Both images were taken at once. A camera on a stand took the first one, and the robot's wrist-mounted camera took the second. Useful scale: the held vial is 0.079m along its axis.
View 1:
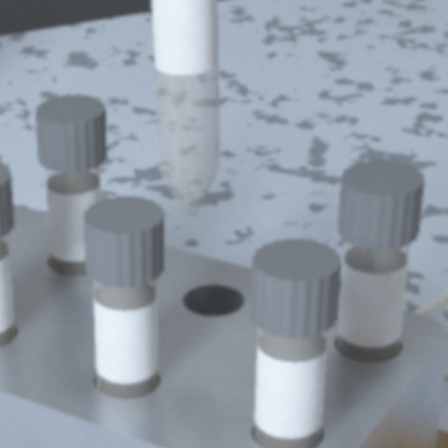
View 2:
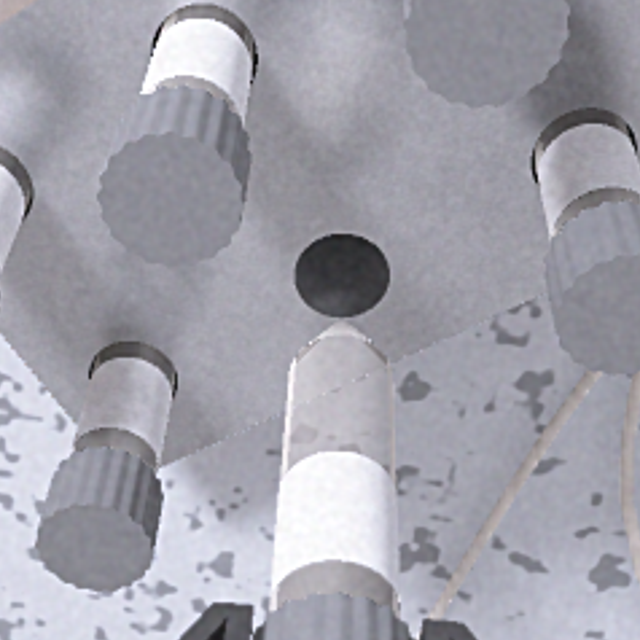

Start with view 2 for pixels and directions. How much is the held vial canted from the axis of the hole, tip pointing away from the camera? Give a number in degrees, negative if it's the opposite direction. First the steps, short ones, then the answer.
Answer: If it were straight, the held vial would be seen about 32° from end-on
It's seen about 30° from end-on
Its tail end leans 32 - 30 = 2° towards the camera, so its tip points away from the camera
Answer: 2
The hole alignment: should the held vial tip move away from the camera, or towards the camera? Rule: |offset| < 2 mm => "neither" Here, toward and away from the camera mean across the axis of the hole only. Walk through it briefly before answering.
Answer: View 2: tip at (342, 332), hole at (341, 276)
View 1: tip at (190, 213), hole at (213, 300)
Let g be the gap along the axis, d the offset away from view 2's camera, and s the offset to the right in view 2
s ≈ 0.2 mm
In view 2 it looks 7.7 mm out along the axis: 0.5 g + 0.86 d = 7.7
In view 1 it looks 20.8 mm out along the axis: 0.85 g + 0.27 d + 0.45 s = 20.8
Solving: g = 26.4 mm, d = -6.4 mm
Answer: Away
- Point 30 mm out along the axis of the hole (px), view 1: (215, 193)
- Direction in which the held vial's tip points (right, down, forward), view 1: [0.14, 0.81, 0.57]
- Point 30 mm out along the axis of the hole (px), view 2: (338, 384)
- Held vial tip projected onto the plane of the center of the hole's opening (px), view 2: (344, 240)
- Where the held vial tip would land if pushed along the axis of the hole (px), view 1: (190, 306)
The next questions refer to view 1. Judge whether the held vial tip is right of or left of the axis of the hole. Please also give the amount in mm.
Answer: 5.7 mm left
